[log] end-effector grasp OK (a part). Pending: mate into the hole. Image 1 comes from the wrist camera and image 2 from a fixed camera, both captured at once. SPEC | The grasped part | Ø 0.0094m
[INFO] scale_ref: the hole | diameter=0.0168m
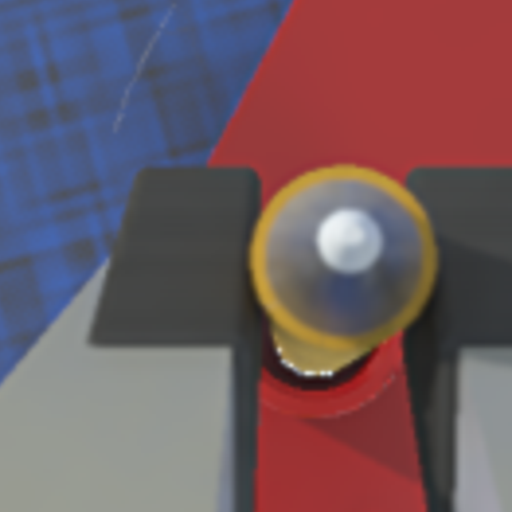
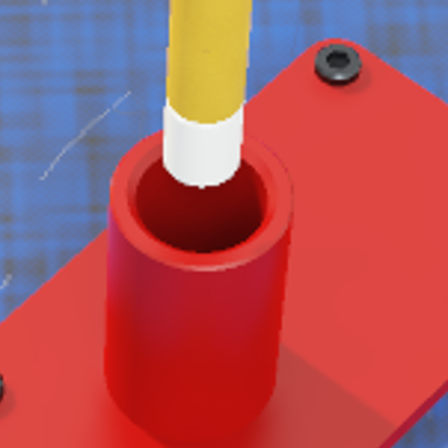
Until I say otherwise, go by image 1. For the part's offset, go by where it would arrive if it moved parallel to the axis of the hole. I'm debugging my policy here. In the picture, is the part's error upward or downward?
Downward
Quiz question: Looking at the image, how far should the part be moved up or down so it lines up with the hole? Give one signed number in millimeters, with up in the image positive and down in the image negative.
+1.9 mm
